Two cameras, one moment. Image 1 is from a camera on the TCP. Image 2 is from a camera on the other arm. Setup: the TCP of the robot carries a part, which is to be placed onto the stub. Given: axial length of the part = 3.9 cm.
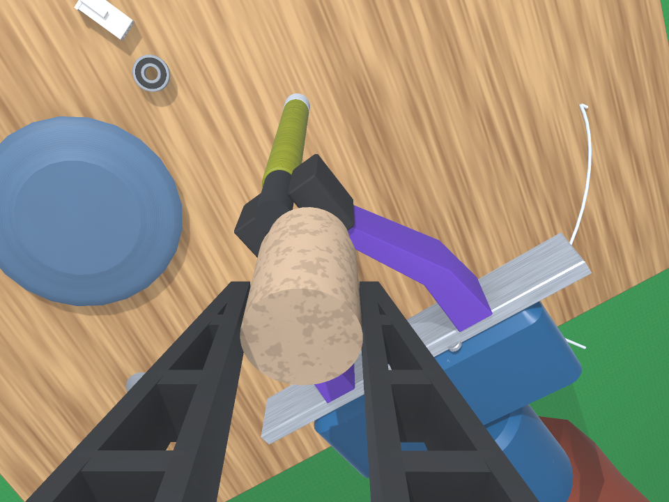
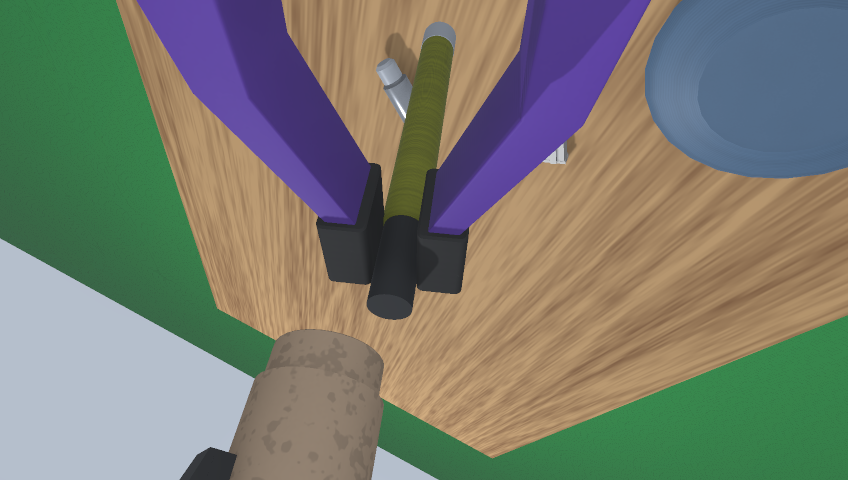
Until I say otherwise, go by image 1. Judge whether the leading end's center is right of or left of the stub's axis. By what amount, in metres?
0.0108 m right

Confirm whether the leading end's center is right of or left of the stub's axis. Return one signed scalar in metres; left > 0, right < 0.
-0.0108

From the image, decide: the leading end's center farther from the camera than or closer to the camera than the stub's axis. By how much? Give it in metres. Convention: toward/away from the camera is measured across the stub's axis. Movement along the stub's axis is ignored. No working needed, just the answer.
0.0021 m closer

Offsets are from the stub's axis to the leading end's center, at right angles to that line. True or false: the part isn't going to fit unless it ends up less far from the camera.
False
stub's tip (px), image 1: (273, 217)
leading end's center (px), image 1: (308, 244)
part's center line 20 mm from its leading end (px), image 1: (305, 286)
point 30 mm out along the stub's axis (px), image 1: (261, 272)
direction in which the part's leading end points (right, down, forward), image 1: [0.00, -0.50, 0.87]
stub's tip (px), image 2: (389, 307)
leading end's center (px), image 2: (329, 356)
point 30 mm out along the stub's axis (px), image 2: (364, 441)
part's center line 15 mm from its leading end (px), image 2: (309, 433)
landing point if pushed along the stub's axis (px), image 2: (347, 287)
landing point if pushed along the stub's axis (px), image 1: (311, 216)
